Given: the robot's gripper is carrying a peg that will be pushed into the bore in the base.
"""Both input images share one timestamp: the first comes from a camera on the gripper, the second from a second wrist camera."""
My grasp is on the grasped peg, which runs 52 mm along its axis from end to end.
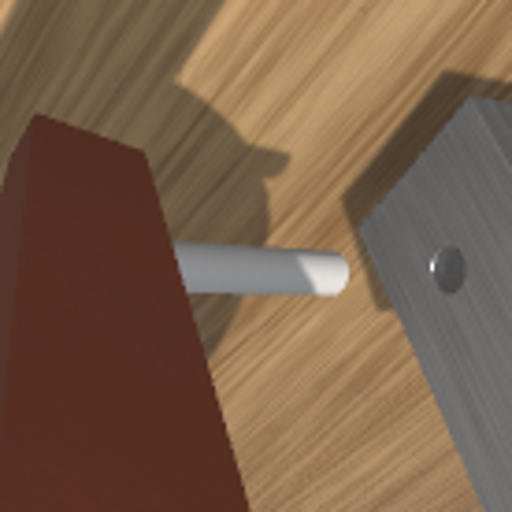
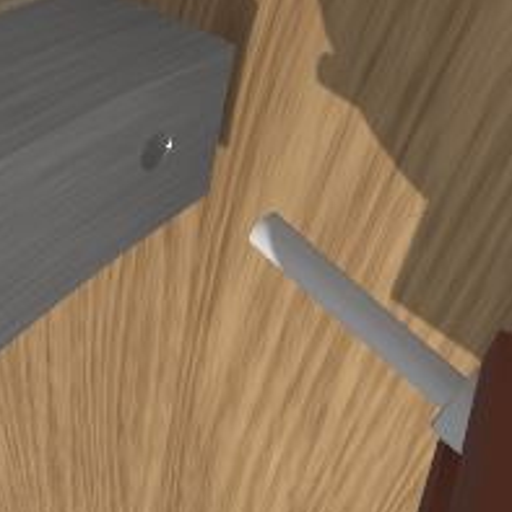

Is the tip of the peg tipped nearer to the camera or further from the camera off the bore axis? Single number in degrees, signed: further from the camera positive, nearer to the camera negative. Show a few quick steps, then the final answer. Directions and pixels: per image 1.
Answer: If it were straight, the peg would be seen about 51° from end-on
It's seen about 39° from end-on
Its rear end leans 51 - 39 = 12° nearer to the camera, so its tip points further from the camera
Final answer: 12
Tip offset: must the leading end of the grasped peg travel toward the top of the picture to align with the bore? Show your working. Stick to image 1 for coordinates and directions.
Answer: Tip at (331, 273), bore at (448, 269)
Gap along the axis ≈ 22.0 mm
Pushed straight in, it lands at (460, 276)
Its miss has a component of 6.0 px toward the bottom of the picture
Scale that way ≈ 7.59 px/mm
Offset = 6.0 / 7.59 = 0.8 mm
Final answer: Yes
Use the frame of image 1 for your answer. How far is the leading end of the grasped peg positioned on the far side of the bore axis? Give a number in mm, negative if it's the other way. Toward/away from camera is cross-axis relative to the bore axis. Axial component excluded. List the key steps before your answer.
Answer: Image 1: tip at (331, 273), bore at (448, 269)
Image 2: tip at (263, 227), bore at (156, 151)
Let g be the gap along the axis, d the offset away from image 1's camera, and s the offset downward in image 1
s ≈ 0.8 mm
In image 1 it looks 13.9 mm out along the axis: 0.71 g + 0.71 d = 13.9
In image 2 it looks 2.3 mm across the axis (down is positive): -1.0 d + 0.04 s = 2.3
Solving: g = 21.8 mm, d = -2.3 mm
Final answer: -2.3
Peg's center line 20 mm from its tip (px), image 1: (211, 268)
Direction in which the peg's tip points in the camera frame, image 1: [0.75, 0.06, 0.65]
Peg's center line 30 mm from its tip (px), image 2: (425, 369)
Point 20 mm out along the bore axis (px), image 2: (261, 207)
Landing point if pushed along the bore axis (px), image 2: (146, 164)
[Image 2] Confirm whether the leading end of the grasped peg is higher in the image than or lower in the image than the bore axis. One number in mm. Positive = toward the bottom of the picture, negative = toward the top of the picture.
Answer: 2.3
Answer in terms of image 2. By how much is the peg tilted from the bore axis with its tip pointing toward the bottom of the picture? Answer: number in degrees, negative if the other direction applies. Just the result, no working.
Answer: -12
